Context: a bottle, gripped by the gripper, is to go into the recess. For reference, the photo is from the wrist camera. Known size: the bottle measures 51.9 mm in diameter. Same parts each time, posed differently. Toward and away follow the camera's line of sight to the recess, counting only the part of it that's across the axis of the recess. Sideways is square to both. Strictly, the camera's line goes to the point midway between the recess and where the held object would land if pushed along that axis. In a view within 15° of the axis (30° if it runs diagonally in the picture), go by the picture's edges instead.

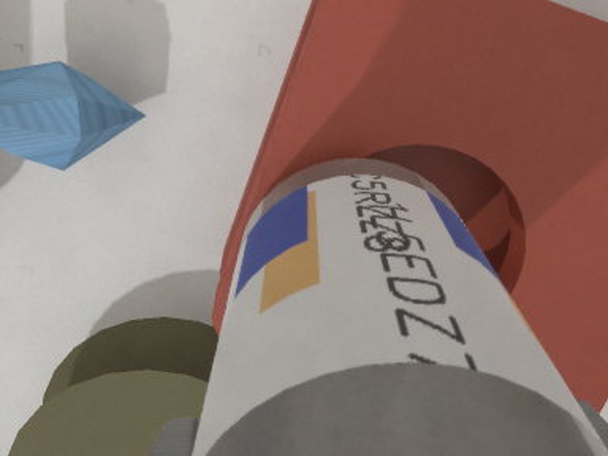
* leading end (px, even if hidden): (353, 261)

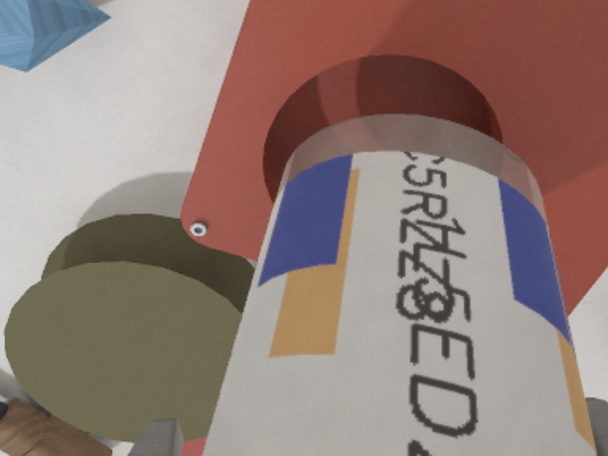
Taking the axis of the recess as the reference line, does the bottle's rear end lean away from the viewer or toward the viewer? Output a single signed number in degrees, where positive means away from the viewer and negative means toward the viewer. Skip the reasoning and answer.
13
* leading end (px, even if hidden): (404, 198)

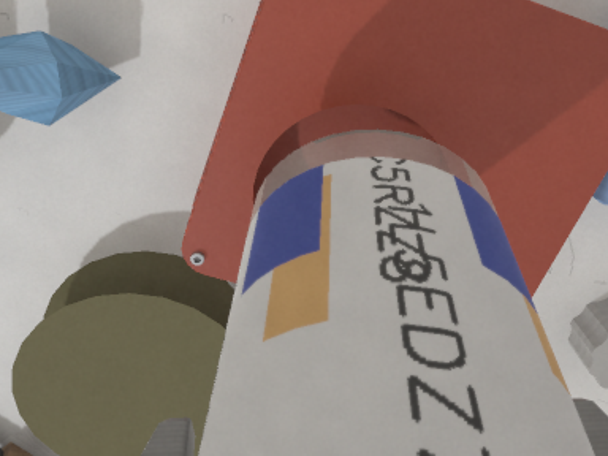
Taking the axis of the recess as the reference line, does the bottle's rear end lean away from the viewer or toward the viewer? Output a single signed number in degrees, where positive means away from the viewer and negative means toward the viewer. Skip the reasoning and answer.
7
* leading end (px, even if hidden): (369, 222)

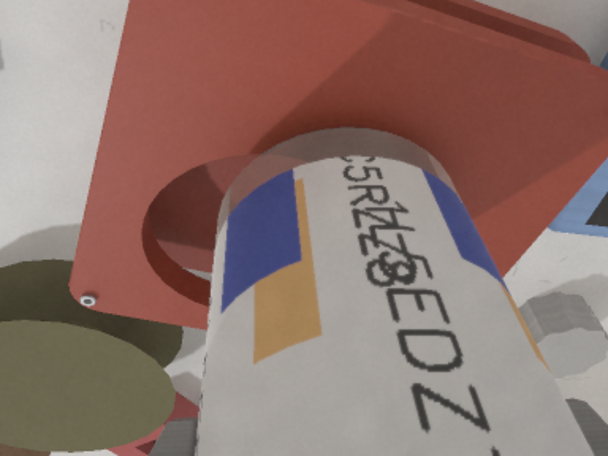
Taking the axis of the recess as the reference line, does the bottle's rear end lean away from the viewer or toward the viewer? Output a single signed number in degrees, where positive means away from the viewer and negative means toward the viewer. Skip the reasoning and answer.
-2
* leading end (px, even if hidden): (336, 219)

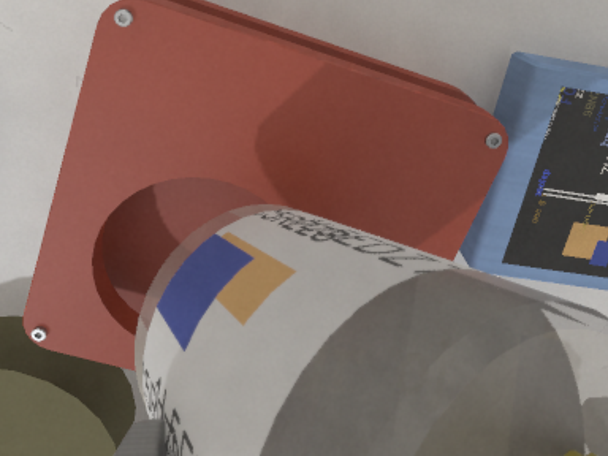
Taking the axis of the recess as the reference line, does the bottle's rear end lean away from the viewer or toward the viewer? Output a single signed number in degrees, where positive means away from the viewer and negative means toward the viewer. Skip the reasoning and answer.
-24
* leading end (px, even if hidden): (254, 322)

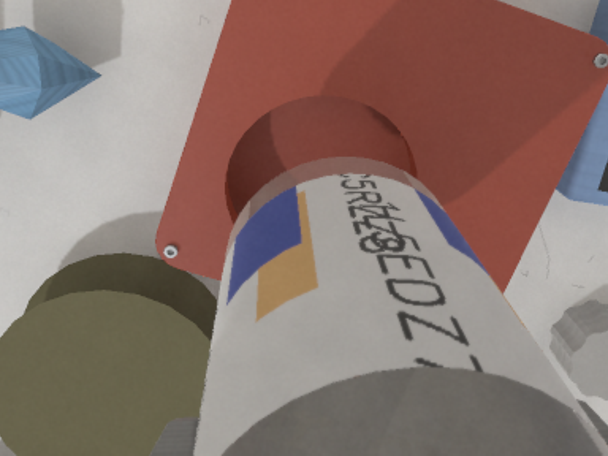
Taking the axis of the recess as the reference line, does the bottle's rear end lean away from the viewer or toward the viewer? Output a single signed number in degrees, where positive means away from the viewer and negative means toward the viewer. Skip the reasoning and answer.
0
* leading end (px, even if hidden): (340, 259)

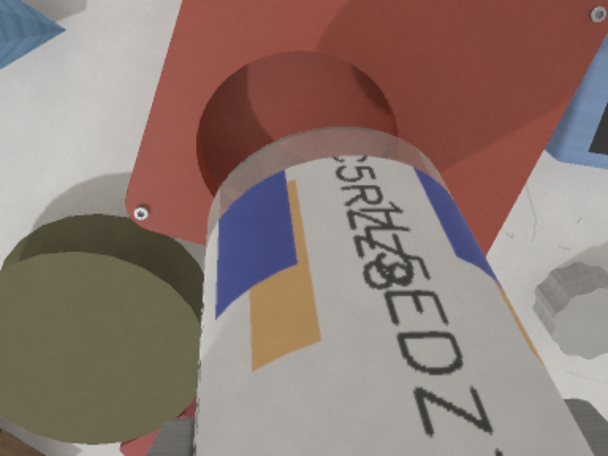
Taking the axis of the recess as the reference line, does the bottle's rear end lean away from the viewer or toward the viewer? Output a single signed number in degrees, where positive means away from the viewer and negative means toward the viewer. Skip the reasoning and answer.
12
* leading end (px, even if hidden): (327, 218)
